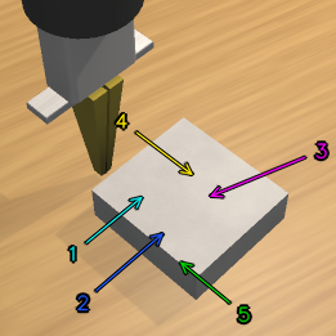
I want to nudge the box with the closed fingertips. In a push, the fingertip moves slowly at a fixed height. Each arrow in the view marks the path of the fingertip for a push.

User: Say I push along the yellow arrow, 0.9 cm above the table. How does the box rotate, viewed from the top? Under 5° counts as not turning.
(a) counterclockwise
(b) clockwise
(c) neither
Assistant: b
